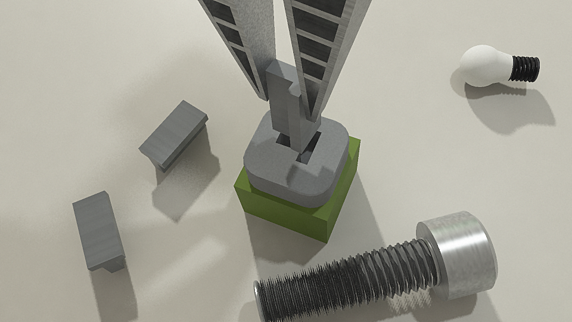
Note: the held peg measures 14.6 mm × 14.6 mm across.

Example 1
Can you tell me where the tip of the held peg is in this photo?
(293, 131)
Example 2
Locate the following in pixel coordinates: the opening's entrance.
(296, 142)
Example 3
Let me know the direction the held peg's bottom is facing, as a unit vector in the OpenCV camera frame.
[0.05, 0.53, 0.85]
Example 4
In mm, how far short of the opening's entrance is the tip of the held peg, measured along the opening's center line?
9.7 mm
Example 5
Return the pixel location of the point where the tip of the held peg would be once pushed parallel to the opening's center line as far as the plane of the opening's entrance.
(295, 143)
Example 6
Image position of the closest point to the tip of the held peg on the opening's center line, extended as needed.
(294, 129)
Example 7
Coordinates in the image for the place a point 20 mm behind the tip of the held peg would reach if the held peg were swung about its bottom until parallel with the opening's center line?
(290, 100)
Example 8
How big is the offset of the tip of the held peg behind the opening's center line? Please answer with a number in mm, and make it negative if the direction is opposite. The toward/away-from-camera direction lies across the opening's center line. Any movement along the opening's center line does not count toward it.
-0.6
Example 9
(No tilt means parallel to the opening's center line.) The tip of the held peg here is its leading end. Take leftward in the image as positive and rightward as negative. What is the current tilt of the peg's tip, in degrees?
2°
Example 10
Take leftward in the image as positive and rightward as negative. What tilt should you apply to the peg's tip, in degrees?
-2°
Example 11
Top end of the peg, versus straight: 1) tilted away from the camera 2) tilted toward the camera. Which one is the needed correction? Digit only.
2
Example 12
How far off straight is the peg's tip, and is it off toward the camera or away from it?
6°, toward the camera
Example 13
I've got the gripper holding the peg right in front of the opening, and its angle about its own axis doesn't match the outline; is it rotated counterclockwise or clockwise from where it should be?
It's rotated 7° clockwise from where it should be.
